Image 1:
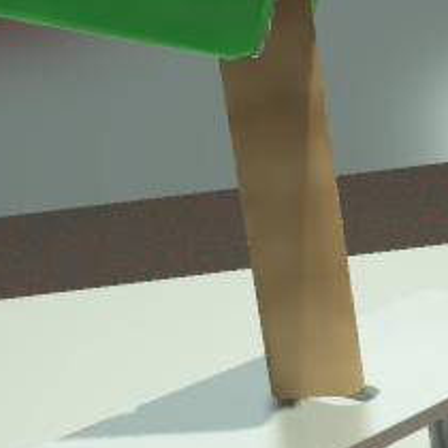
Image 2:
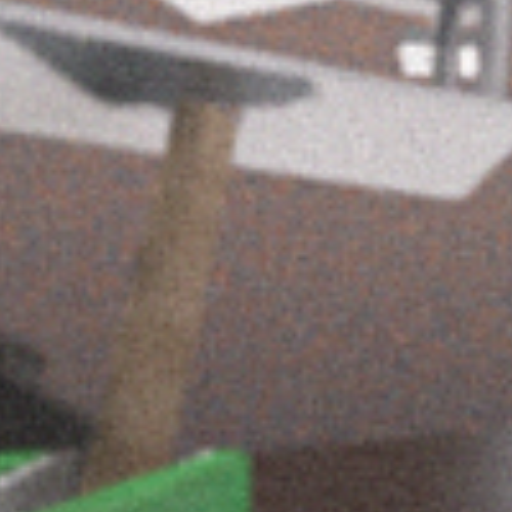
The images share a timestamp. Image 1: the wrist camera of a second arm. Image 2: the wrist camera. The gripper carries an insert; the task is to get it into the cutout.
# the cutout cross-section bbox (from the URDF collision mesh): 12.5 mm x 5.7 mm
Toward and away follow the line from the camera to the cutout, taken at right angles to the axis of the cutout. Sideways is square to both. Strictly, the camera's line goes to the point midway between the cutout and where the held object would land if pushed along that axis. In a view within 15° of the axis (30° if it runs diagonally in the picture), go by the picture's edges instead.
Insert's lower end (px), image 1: (318, 388)
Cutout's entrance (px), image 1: (333, 390)
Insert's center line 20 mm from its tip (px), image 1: (295, 238)
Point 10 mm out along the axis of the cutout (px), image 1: (323, 314)
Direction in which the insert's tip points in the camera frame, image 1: [0.13, 0.97, 0.20]
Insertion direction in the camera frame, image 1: [0.11, 0.98, 0.16]
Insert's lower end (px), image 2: (207, 118)
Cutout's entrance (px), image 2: (214, 121)
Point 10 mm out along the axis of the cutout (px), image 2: (202, 189)
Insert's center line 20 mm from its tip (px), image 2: (175, 257)
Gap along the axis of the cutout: 0 mm
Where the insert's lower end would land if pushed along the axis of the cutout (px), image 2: (207, 116)
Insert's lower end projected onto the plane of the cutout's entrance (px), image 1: (318, 391)

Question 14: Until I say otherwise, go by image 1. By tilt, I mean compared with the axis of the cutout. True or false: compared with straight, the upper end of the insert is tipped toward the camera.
True

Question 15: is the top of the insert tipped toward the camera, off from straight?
yes

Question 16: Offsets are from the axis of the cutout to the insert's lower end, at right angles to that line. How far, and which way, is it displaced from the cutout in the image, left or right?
2 mm left

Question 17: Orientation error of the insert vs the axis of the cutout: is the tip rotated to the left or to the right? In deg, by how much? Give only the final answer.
Right, 1.2°

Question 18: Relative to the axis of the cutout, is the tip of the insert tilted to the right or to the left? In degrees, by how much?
Right, 1.2°

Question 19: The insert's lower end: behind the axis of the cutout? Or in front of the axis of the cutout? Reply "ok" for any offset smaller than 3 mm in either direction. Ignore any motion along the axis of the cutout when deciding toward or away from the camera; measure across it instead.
ok

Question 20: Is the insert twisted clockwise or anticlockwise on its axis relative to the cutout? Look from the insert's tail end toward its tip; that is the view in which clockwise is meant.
Anticlockwise

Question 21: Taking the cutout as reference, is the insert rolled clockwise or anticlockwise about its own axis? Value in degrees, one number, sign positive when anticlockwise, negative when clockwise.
+32.2

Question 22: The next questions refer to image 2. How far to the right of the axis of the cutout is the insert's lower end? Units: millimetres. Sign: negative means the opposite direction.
-1
